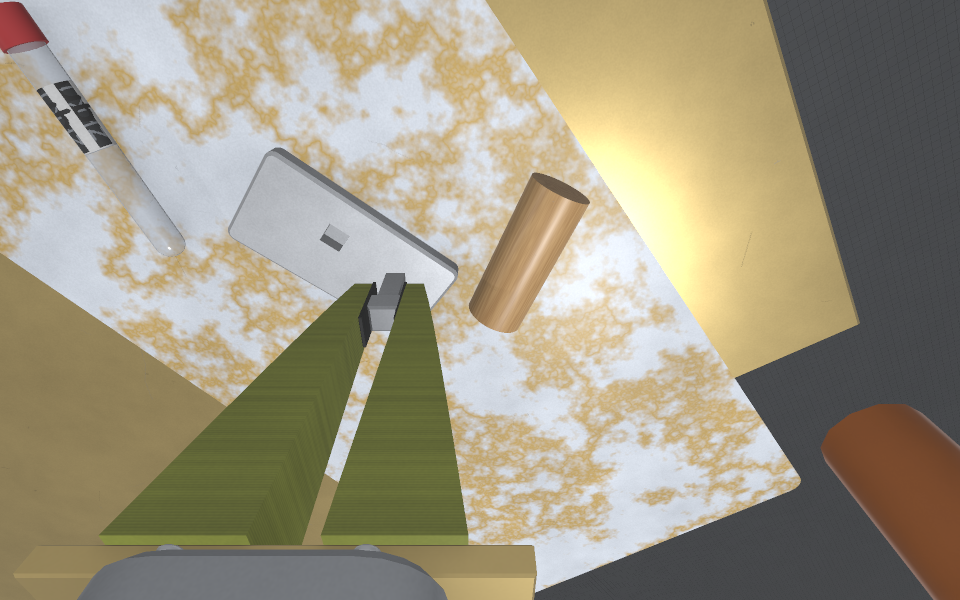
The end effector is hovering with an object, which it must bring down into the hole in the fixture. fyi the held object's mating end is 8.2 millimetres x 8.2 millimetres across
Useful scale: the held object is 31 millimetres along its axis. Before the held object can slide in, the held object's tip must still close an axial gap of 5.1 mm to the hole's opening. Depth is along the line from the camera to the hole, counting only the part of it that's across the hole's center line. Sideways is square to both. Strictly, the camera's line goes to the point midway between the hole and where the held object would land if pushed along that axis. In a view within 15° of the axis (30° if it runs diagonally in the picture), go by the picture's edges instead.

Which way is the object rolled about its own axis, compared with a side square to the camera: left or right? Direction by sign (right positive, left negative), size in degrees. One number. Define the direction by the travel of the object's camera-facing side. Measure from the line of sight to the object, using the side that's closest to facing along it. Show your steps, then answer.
Across its tip, its midline runs from [387, 281] to [405, 281]
Square to the camera, that would run from [387, 278] to [405, 284]
So it's rolled about 21° left
Final answer: -21

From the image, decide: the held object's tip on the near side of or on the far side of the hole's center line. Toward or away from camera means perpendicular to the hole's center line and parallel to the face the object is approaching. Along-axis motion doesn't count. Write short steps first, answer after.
Tip at [396, 281], hole at [334, 237]
Gap along the axis ≈ 5.1 mm
Pushed straight in, it lands at [398, 275]
Its miss has a component of 6.0 px to the far side
Scale that way ≈ 2.0 px/mm
Offset = 6.0 / 2.0 = 3.0 mm
Final answer: Far side

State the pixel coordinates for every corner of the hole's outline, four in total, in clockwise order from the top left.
[329, 223], [349, 235], [339, 251], [319, 239]

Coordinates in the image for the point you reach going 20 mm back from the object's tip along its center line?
[388, 304]

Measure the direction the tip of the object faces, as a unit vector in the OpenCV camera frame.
[0.00, -0.51, 0.86]

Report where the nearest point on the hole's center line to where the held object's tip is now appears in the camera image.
[331, 242]

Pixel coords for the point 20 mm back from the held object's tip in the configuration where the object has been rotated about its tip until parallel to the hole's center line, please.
[388, 304]

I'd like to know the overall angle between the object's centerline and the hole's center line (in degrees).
0
